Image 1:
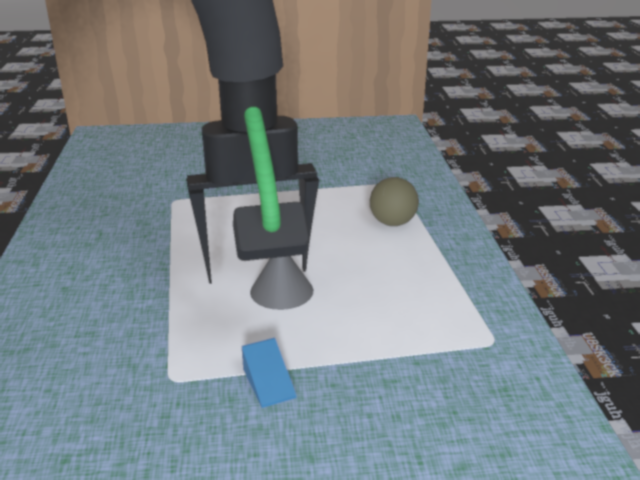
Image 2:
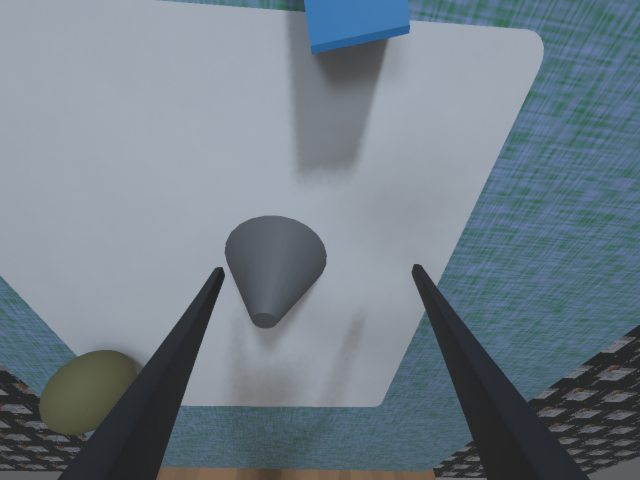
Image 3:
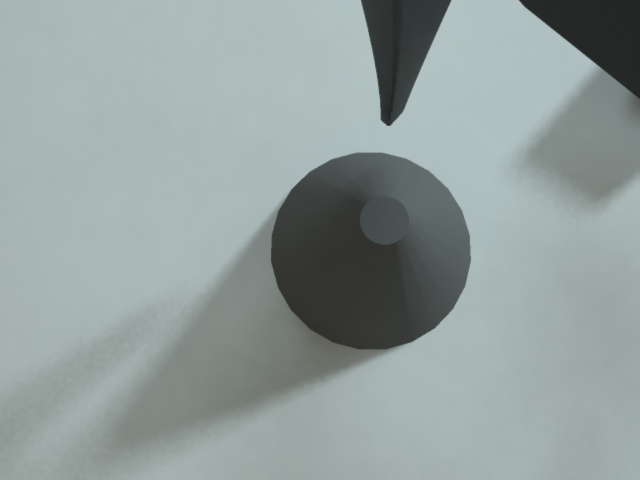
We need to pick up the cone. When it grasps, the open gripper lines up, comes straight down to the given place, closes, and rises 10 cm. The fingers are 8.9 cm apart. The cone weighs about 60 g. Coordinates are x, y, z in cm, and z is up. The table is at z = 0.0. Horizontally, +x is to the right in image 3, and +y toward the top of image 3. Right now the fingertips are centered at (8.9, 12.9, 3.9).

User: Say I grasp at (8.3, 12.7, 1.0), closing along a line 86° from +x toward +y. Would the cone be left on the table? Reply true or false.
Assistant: true
